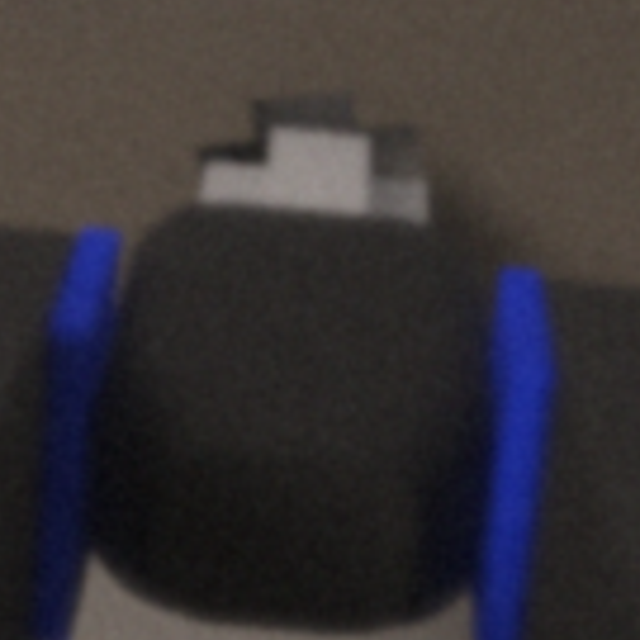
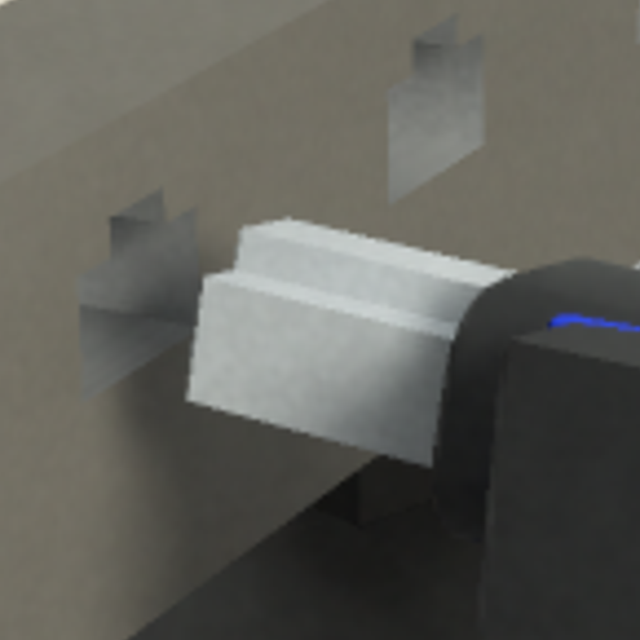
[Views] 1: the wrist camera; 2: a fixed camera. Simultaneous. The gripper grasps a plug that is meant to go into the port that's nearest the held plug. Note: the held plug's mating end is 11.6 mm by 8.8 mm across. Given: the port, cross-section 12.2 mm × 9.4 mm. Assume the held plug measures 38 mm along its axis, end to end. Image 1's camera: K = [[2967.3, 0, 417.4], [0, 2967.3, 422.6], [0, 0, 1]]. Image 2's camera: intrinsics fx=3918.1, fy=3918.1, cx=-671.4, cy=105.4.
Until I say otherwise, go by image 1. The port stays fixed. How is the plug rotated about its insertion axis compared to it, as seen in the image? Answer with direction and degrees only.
clockwise 12 degrees
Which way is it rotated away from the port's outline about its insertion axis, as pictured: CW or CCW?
CW
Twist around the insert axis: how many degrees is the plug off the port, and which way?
12°, clockwise
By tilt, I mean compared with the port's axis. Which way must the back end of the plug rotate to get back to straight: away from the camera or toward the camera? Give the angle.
Toward the camera, 3°
